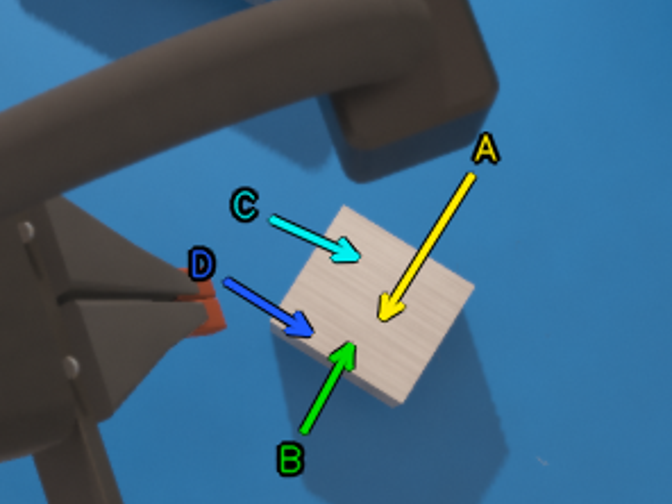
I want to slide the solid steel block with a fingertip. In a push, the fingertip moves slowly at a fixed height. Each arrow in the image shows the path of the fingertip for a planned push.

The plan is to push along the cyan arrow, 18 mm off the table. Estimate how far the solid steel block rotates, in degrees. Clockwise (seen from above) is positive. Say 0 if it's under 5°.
16
